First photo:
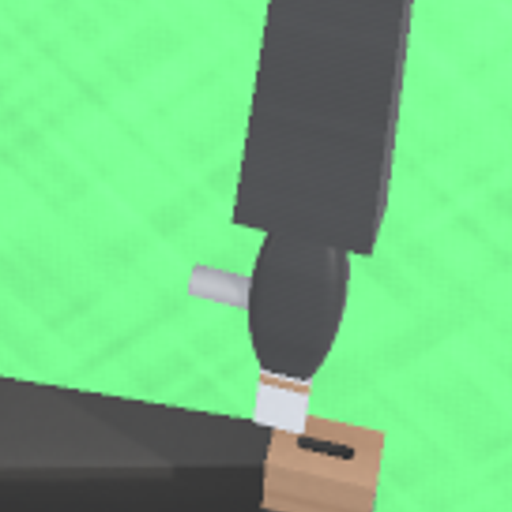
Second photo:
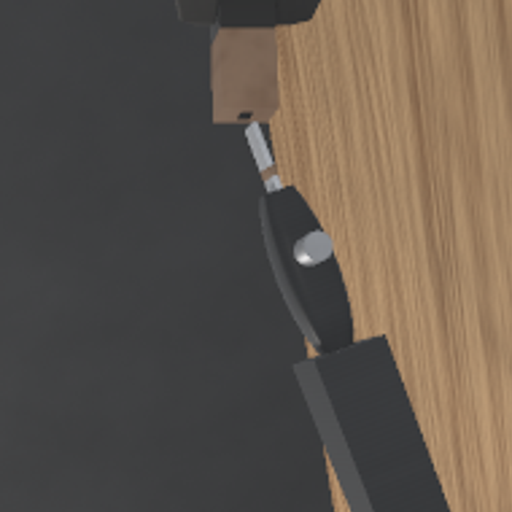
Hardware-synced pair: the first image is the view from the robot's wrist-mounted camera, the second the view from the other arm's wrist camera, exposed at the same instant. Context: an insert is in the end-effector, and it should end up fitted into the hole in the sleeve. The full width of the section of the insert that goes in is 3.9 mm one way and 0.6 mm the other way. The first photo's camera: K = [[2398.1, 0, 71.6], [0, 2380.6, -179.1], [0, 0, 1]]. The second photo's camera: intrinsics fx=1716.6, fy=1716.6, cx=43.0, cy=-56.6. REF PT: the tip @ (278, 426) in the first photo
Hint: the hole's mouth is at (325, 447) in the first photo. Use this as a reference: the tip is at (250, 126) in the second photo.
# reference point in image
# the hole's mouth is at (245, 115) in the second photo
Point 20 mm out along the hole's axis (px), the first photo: (341, 303)
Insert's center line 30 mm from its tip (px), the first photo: (327, 97)
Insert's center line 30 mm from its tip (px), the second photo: (384, 472)
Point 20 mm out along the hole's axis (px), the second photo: (252, 349)
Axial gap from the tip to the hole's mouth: 2 mm
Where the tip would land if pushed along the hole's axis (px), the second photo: (250, 108)
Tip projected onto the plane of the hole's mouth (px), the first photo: (277, 436)

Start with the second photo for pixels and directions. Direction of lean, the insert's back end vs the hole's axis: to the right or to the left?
Right

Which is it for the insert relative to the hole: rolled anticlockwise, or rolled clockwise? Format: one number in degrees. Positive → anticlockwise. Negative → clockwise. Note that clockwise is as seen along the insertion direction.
-2

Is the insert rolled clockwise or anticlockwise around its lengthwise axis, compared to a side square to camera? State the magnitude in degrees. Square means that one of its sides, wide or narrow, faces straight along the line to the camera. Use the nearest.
Hard to tell from this view: somewhere between 32° clockwise and 4° clockwise. I'd look again from closer, or from another side.

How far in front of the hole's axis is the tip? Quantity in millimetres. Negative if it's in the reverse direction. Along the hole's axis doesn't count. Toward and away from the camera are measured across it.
4

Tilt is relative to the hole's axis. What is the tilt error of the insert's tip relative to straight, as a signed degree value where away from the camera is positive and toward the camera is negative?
-3°

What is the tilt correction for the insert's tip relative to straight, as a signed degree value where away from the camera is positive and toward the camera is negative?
+3°

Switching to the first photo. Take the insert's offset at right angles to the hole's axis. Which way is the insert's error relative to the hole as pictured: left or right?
Left

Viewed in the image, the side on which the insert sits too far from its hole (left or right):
Left
